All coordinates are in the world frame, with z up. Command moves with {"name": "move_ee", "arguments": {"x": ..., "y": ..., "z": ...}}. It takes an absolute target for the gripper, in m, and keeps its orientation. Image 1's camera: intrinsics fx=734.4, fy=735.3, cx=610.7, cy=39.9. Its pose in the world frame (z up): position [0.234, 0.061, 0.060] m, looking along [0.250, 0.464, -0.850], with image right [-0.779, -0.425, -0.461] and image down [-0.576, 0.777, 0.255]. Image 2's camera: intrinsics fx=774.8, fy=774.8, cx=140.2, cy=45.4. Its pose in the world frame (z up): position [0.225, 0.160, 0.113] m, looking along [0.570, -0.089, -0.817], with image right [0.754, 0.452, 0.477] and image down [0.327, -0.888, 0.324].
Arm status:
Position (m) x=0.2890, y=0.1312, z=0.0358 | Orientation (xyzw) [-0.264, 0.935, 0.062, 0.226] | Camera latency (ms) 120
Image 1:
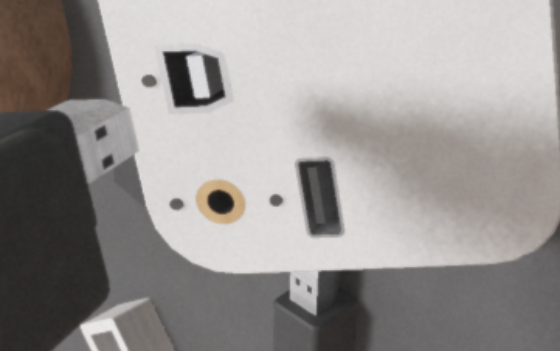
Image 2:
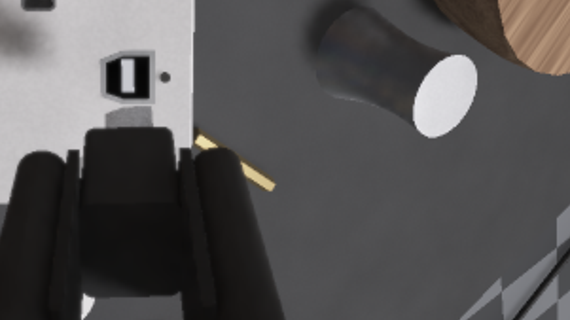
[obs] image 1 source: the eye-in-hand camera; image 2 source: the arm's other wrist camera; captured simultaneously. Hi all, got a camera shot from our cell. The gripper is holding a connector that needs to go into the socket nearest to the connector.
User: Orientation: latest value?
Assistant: [-0.264, 0.935, 0.062, 0.226]
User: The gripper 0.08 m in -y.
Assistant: {"name": "move_ee", "arguments": {"x": 0.2890, "y": 0.0512, "z": 0.0358}}
